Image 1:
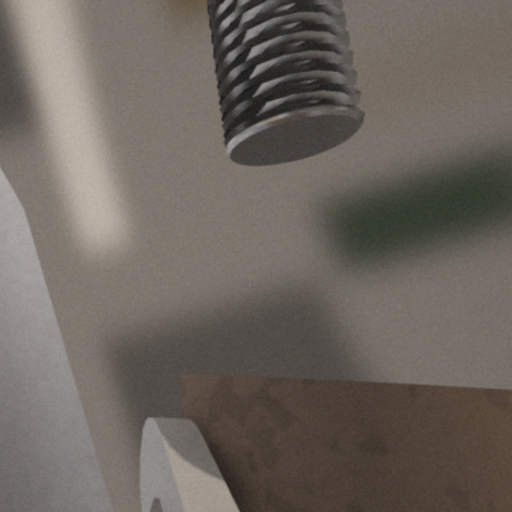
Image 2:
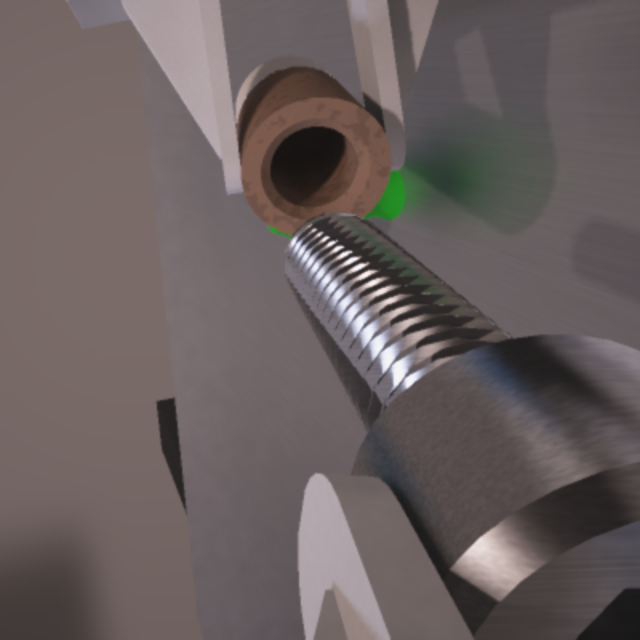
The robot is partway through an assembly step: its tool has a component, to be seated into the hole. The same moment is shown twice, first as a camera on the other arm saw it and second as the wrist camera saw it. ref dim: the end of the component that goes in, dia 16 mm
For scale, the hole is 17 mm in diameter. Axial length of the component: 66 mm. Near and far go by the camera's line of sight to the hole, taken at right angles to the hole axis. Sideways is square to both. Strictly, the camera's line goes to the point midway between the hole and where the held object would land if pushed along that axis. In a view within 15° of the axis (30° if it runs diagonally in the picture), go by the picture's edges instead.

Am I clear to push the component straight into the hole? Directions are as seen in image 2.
No. Swing the component's rear end 8° left and 5° to the far side, pivoting on its tip. Move the component 0.3 cm right and 0.4 cm to the near side. Then slide it straight in.
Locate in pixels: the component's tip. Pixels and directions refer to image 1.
[290, 143]
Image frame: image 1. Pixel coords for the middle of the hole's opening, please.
[332, 383]
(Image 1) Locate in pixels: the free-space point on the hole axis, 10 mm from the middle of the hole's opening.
[319, 285]
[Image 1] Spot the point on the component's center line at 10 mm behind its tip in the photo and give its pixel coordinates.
[279, 74]
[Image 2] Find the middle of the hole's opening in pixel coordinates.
[314, 171]
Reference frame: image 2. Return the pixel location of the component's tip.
[333, 258]
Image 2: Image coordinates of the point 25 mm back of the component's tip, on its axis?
[390, 327]
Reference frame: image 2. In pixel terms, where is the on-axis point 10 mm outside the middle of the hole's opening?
[322, 188]
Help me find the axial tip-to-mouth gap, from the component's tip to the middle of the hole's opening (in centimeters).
3.0
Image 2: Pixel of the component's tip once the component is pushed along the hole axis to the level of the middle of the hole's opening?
[308, 192]
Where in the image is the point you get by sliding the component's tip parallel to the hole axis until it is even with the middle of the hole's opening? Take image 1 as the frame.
[319, 384]
